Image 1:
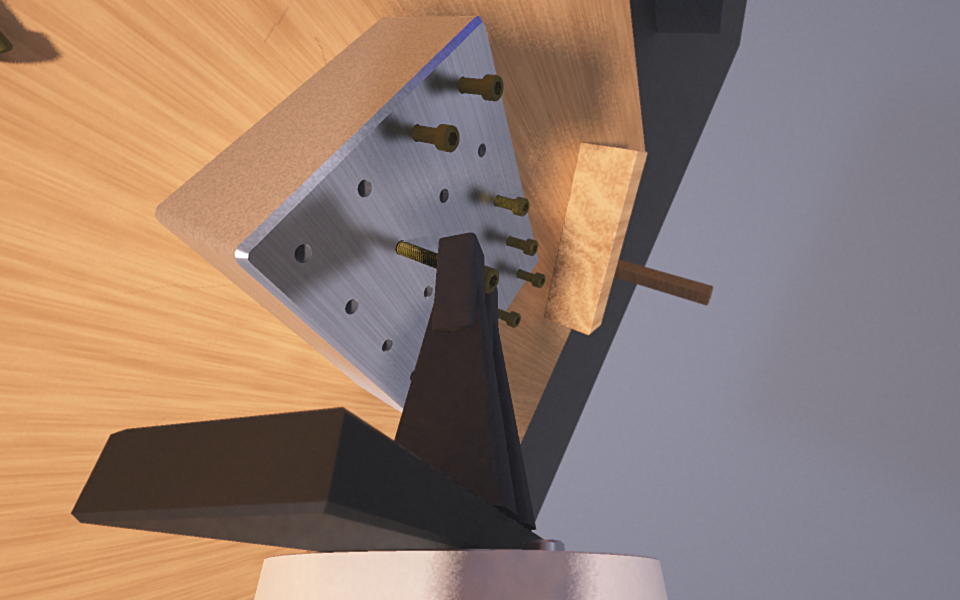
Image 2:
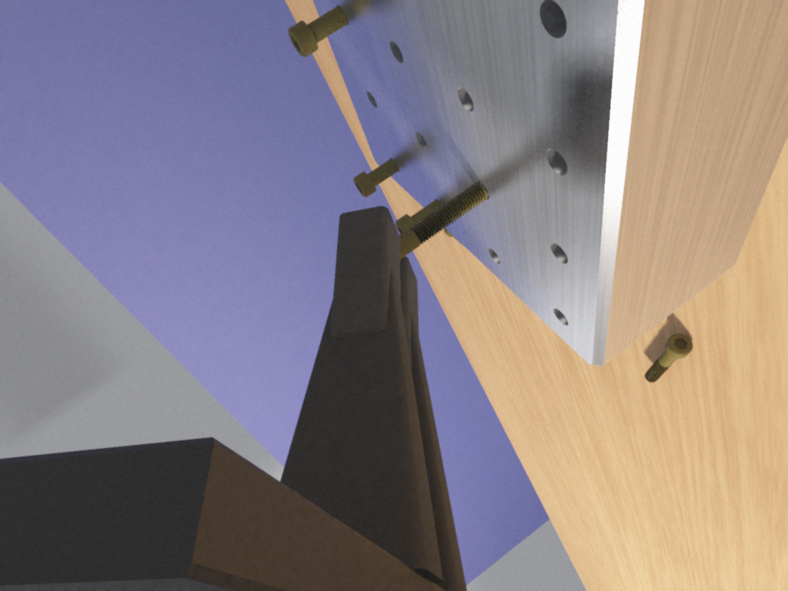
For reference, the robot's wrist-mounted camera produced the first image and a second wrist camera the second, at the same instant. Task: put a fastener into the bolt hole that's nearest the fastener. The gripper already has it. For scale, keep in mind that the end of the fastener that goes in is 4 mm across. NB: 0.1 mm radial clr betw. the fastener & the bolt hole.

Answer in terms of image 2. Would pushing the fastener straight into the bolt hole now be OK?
Yes. It's lined up and straight, so slide it straight in.
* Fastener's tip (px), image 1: [401, 247]
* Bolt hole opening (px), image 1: [401, 247]
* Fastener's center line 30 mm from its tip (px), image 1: [491, 281]
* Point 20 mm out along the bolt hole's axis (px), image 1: [458, 268]
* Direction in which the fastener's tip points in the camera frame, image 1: [-0.81, -0.33, 0.49]
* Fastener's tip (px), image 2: [481, 190]
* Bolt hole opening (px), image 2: [482, 190]
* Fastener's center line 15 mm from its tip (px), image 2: [418, 234]
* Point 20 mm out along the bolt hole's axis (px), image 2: [397, 248]
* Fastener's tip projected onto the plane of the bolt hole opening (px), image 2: [482, 190]
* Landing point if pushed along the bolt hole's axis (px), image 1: [401, 247]
